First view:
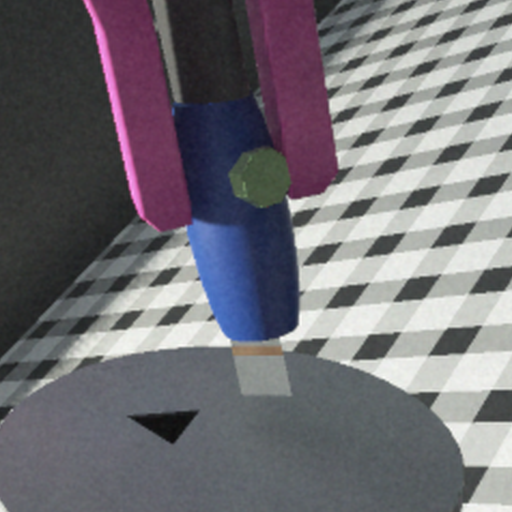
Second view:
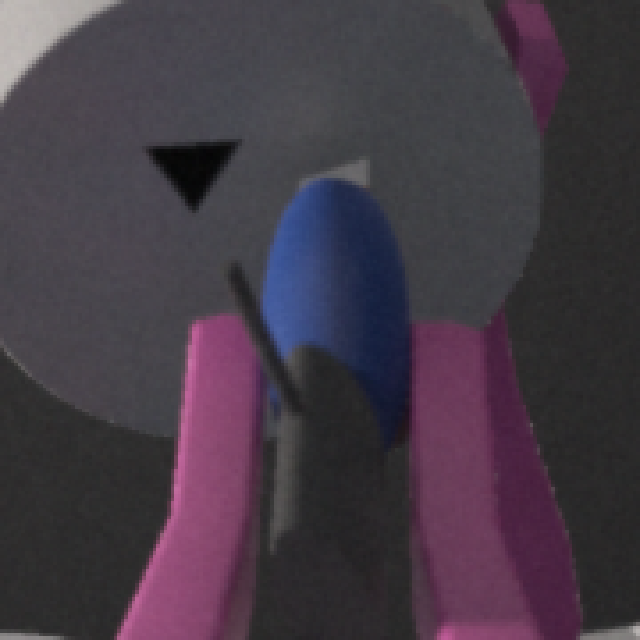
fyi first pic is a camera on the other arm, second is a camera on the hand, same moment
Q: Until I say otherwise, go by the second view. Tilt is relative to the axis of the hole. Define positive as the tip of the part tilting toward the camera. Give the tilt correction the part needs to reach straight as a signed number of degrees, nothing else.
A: 10
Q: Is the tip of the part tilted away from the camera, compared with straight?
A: Yes
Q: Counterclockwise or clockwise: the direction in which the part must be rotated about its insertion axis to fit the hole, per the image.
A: clockwise
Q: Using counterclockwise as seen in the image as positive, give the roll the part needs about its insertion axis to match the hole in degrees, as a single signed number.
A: -22
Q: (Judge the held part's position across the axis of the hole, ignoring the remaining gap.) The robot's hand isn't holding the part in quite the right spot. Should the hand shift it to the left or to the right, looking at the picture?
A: It should shift it to the left.
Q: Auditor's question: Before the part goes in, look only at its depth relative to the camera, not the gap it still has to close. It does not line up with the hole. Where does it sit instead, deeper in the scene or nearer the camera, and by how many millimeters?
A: Deeper in the scene, 2 mm
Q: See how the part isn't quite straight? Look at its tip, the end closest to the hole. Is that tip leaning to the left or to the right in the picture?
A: Right
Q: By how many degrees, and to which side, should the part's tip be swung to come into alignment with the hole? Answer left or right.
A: 9 degrees, left
